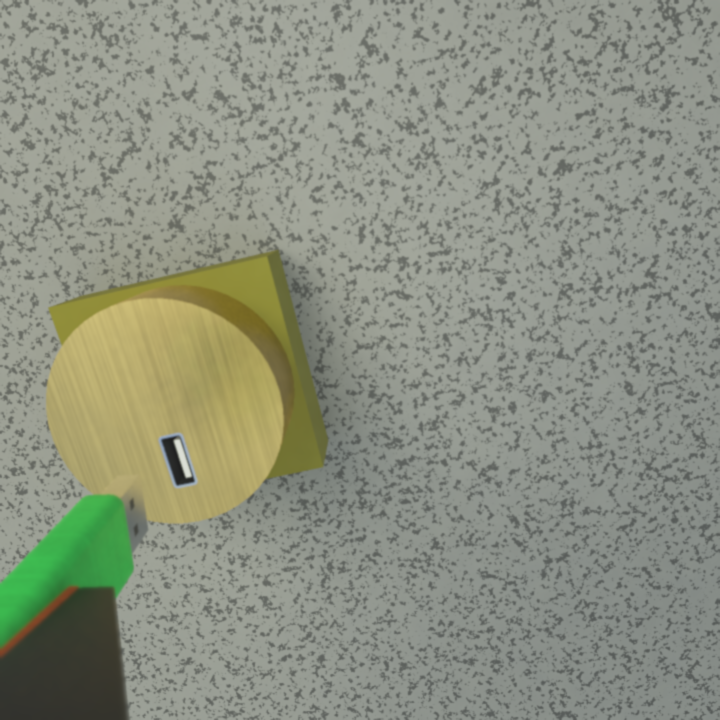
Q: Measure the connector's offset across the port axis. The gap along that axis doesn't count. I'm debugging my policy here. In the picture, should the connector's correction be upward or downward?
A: Downward
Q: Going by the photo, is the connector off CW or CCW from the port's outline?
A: It's off 10° CW.
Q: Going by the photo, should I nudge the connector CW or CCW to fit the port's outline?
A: Nudge it 10° CCW.
